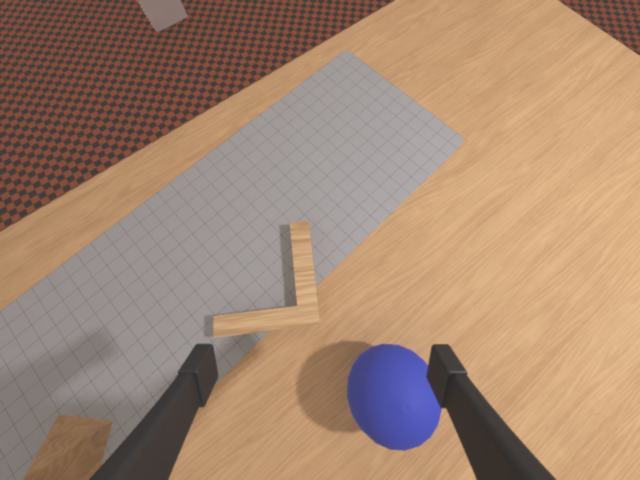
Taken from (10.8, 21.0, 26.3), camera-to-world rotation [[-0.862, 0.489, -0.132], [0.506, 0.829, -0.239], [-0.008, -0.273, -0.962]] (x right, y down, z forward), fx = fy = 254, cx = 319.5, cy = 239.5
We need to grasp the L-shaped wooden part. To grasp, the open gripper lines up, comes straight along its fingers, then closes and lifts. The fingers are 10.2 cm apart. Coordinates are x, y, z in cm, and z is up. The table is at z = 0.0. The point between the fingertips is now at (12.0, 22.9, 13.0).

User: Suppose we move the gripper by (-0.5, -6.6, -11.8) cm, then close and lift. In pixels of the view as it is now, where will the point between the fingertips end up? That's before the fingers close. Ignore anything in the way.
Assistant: (292, 272)

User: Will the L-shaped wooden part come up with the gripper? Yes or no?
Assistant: Yes
